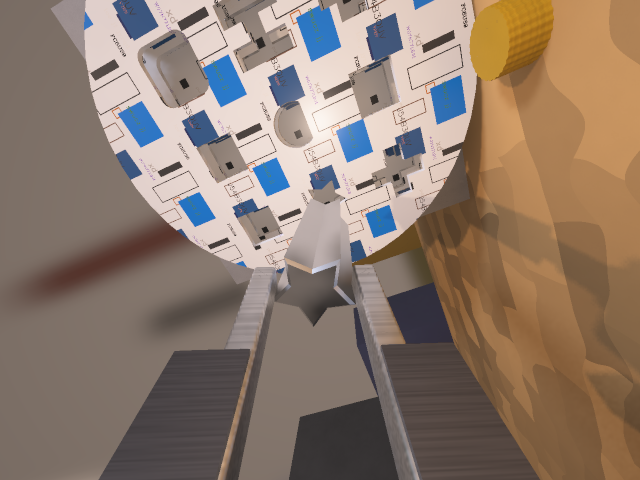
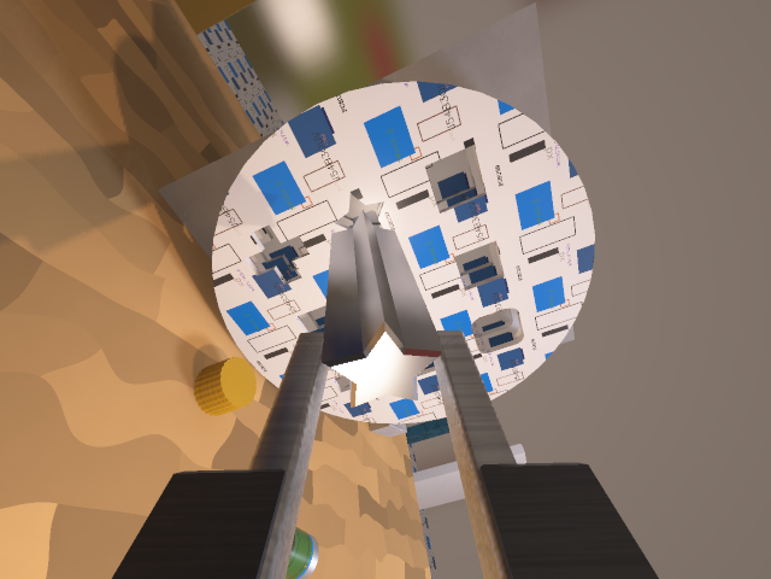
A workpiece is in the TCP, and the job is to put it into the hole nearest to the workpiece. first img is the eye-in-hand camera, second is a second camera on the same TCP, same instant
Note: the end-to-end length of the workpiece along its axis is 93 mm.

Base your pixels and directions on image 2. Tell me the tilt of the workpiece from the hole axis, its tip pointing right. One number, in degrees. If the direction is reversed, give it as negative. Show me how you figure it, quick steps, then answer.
Tip at (363, 240)
50 mm back along its center line: (371, 290)
If it were straight, that would be at (361, 285)
The difference has a component of 11.1 px right
At about 2.6 px/mm, that's 11.1 / 2.6 = 4.3 mm
Its tail end leans asin(4.3 / 50) = 5° that way, so its tip points left
=> -5

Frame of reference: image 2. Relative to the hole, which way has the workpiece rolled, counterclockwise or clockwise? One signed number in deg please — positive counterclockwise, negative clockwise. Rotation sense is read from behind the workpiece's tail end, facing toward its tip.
-22

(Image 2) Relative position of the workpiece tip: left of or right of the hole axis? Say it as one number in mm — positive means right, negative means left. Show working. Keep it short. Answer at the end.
Tip at (363, 240), hole at (362, 220)
Gap along the axis ≈ 39.3 mm
Pushed straight in, it lands at (365, 219)
Its miss has a component of 2.6 px right
Scale that way ≈ 1.56 px/mm
Offset = 2.6 / 1.56 = 1.7 mm
=> 1.7

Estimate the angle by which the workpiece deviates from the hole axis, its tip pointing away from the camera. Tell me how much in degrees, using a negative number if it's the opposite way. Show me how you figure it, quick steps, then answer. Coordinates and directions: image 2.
Tip at (363, 240)
50 mm back along its center line: (371, 290)
If it were straight, that would be at (361, 285)
The difference has a component of 4.0 px away from the camera
At about 2.27 px/mm, that's 4.0 / 2.27 = 1.8 mm
Its tail end leans asin(1.8 / 50) = 2° that way, so its tip points toward the camera
=> -2
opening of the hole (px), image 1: (326, 200)
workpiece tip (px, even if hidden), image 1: (325, 217)
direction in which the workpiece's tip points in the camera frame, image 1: [0.07, -0.39, 0.92]
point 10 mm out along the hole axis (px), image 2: (361, 225)
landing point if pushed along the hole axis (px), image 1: (324, 201)

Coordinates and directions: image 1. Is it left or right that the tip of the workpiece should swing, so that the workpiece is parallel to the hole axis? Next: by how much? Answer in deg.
4° left

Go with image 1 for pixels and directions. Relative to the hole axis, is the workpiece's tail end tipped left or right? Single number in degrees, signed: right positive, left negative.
-4
